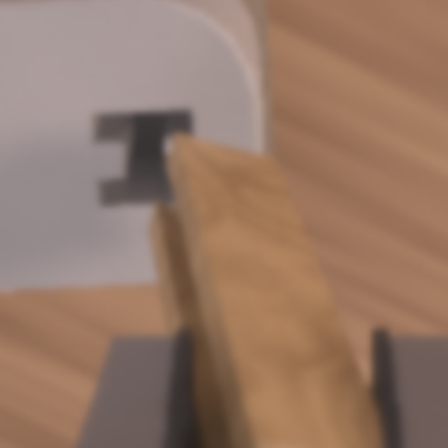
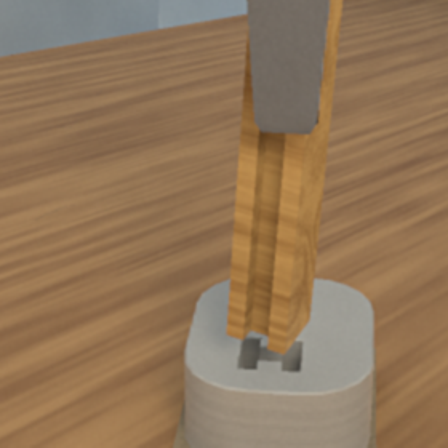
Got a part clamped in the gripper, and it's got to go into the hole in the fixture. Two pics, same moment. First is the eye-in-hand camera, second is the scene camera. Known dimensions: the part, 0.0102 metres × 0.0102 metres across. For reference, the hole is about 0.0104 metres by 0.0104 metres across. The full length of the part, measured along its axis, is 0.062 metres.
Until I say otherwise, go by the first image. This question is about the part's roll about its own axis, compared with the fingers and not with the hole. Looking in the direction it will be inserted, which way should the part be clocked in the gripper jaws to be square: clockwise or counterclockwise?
Counterclockwise
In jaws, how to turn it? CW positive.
-17°
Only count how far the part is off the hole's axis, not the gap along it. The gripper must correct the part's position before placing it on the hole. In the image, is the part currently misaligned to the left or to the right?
To the right
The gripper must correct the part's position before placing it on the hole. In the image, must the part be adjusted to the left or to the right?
To the left
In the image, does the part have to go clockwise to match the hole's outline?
No.
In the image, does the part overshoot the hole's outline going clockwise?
Yes.
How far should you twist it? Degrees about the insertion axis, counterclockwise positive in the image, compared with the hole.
+20
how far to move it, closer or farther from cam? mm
farther, 1.3 mm
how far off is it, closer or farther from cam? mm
closer, 1.3 mm
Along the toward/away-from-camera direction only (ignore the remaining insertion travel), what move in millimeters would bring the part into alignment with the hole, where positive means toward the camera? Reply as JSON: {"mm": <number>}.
{"mm": -1.3}
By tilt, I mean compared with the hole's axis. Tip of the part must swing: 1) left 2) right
2
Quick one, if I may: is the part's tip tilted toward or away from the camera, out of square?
Away
